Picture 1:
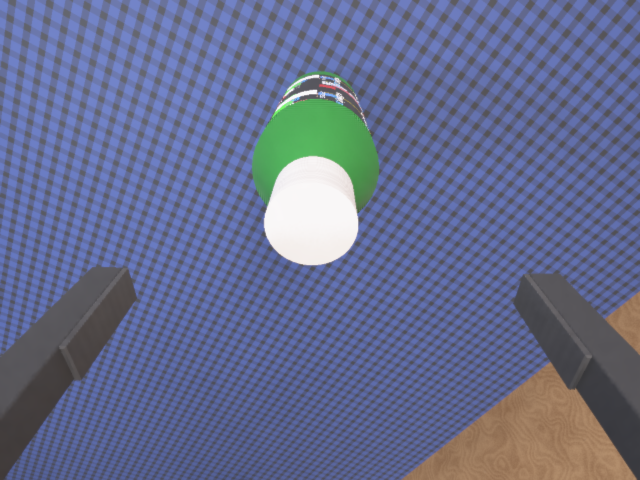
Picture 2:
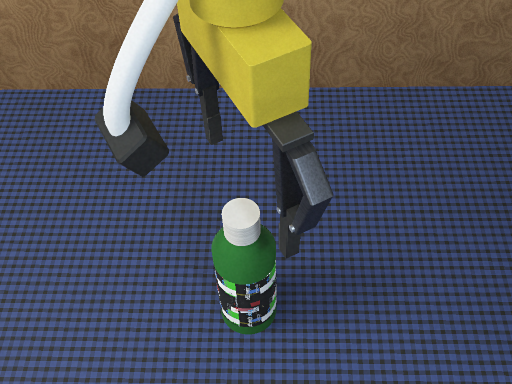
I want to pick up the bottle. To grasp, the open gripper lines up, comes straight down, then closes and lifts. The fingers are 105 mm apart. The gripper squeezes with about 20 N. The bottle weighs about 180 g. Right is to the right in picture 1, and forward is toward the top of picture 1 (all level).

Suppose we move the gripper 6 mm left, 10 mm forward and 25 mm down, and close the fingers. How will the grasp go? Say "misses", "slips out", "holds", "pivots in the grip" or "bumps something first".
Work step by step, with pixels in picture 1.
Open fingertips: [141, 210] and [473, 214]
Their height above the table: 143 mm
Way in: clear.
The fingers overlap it by 8 mm from their tips.
Width at the pads: 27 mm
Once gripped, the pads press on it head-on.
Weight: about 180 g
Center of mass: [317, 142], 1 mm horizontally from the middle of where it's gripped
The pads can hold that.
Answer: holds

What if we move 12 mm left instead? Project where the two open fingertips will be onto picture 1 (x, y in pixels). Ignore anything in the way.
[89, 282] and [472, 288]

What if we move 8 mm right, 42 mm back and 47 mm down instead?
[223, 295] and [463, 299]
